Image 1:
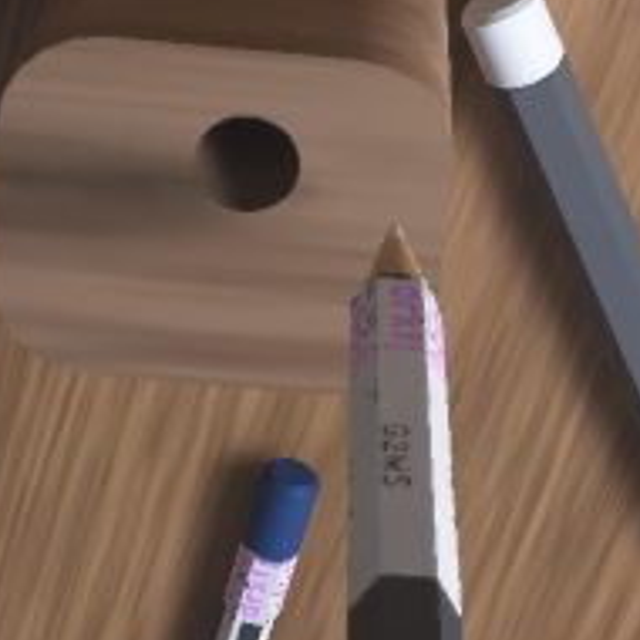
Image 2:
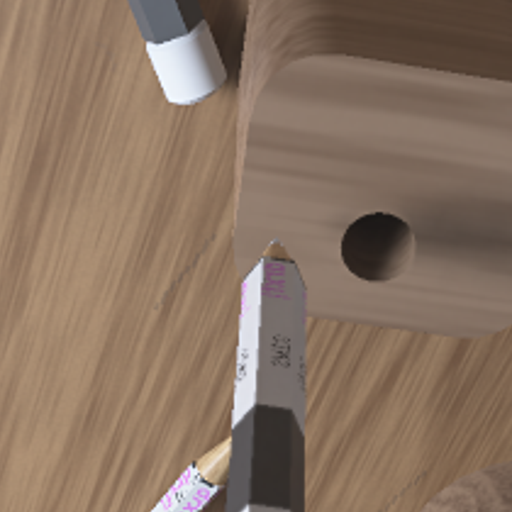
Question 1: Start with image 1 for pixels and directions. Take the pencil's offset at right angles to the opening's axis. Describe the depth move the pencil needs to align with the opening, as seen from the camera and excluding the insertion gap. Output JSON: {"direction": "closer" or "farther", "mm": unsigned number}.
{"direction": "closer", "mm": 2}
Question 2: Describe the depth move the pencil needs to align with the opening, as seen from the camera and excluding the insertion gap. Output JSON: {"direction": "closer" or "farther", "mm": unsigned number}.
{"direction": "closer", "mm": 2}
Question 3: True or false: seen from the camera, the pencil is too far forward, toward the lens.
False
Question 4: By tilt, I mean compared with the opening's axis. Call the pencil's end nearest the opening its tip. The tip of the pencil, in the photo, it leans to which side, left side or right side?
left
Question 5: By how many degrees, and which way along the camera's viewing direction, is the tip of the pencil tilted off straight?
3° toward the camera
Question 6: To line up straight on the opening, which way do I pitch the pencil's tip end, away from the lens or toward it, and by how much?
Away from the lens, 3°
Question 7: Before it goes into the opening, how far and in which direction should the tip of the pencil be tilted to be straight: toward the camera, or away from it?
3° away from the camera
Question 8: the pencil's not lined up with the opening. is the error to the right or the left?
to the right
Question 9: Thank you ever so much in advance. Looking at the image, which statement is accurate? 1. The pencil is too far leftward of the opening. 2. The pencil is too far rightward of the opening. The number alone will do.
2
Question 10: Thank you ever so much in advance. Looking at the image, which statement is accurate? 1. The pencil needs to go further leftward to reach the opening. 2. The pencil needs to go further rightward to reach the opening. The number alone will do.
1
